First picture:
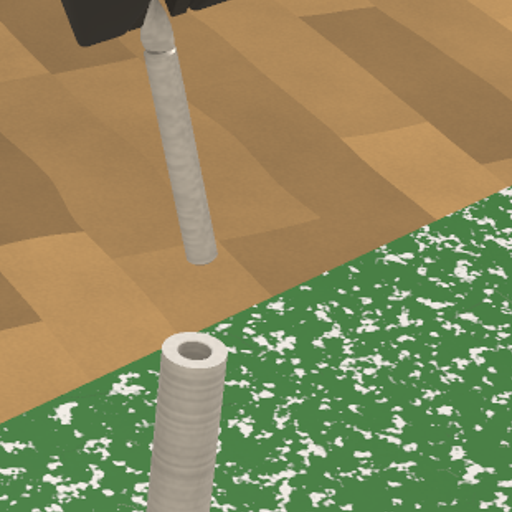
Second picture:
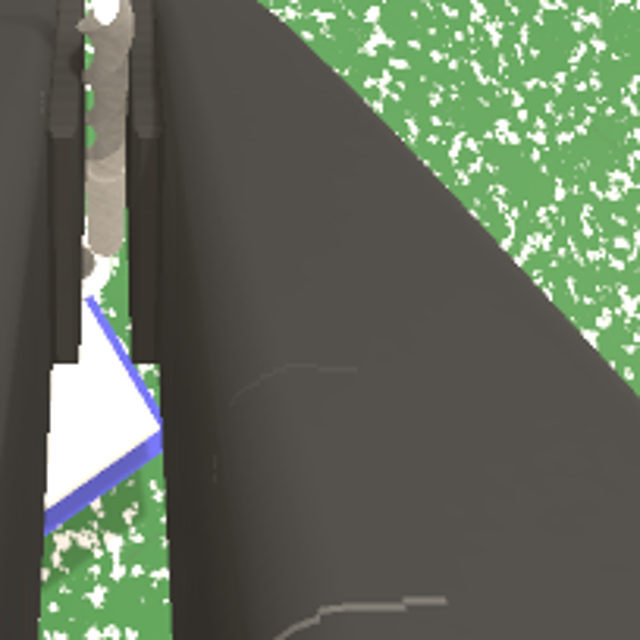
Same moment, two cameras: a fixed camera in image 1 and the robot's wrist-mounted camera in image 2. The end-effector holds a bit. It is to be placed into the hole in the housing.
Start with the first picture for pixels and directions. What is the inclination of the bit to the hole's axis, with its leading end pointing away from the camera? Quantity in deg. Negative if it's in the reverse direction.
3
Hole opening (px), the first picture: (194, 350)
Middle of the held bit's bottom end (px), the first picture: (202, 258)
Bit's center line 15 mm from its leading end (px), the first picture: (179, 144)
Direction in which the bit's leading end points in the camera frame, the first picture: [0.21, 0.83, 0.52]
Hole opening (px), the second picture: (78, 262)
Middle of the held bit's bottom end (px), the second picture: (105, 240)
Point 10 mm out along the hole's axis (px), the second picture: (101, 245)
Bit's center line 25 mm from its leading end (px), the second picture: (105, 168)
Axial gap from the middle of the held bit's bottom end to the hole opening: 12.3 mm
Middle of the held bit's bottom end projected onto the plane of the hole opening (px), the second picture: (76, 260)
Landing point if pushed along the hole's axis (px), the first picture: (193, 349)
